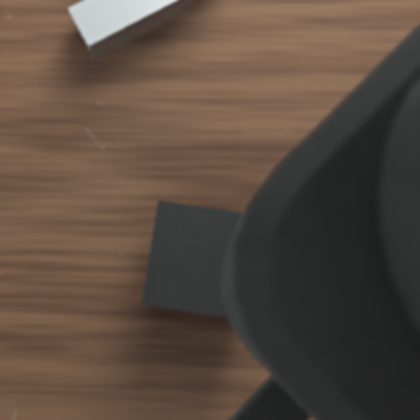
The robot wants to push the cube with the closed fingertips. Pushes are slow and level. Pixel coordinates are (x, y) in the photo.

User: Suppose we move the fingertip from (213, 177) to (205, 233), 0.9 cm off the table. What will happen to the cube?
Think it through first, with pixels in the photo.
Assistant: In the photo, it goes mostly down.
The center of mass is at (201, 261).
The push's line passes through the center of mass.
Pushing down, through the center of mass, slides it with almost no turn.
Answer: It slides along with almost no turn.
